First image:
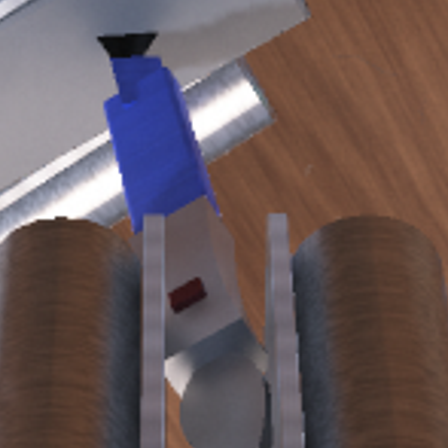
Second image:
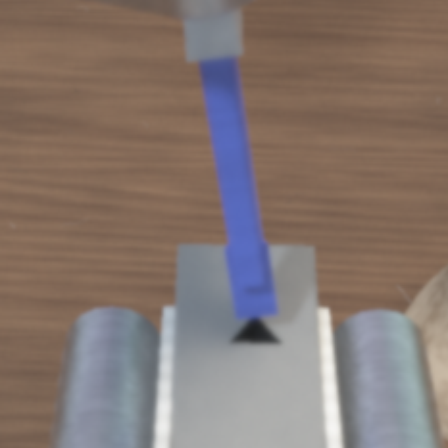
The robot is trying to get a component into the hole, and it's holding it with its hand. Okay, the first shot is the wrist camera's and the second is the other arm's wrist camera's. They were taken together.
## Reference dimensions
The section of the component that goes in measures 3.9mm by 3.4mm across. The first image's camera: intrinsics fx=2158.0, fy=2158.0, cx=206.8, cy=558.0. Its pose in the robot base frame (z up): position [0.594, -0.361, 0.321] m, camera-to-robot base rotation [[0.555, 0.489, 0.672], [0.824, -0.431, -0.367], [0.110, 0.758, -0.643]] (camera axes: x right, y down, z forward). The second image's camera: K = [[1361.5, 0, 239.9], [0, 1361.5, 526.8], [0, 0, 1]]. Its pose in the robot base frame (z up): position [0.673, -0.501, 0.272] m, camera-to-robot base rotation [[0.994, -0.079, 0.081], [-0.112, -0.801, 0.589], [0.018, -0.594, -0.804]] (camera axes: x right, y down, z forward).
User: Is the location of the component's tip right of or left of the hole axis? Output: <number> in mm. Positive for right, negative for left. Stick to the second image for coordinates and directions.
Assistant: 0.1
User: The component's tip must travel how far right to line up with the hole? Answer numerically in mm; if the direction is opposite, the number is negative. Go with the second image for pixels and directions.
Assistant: -0.1
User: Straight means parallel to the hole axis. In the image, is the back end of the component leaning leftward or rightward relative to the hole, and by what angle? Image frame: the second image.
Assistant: Leftward, 9°
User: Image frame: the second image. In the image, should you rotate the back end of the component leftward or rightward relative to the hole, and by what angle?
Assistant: Rightward, 9°
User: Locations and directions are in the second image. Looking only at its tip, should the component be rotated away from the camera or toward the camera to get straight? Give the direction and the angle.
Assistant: Away from the camera, 2°
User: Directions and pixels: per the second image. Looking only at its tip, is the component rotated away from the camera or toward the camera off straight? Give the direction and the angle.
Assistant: Toward the camera, 2°
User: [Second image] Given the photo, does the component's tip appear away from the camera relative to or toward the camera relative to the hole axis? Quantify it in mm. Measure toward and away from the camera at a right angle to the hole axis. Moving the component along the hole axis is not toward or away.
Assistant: Away, 0.1 mm
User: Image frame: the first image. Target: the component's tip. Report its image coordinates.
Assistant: (134, 69)
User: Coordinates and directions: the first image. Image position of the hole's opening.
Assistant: (127, 50)
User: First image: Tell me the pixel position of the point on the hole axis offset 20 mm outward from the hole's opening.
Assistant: (169, 205)
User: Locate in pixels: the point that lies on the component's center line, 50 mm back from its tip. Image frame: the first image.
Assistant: (234, 433)
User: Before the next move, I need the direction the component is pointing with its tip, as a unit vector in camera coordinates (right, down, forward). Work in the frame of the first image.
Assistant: [-0.15, -0.62, 0.77]
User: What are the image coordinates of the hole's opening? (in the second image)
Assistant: (255, 333)
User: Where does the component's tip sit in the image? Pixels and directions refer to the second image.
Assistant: (257, 310)
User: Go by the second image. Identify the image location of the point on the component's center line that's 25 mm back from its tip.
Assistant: (218, 58)
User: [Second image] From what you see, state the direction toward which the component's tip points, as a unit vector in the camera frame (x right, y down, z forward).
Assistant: [0.13, 0.68, 0.72]
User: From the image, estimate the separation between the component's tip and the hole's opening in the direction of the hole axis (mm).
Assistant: 2.7 mm
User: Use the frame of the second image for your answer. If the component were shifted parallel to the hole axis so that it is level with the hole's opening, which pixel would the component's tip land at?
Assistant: (256, 332)
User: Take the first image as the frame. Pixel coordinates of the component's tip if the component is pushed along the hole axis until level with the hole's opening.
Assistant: (129, 50)
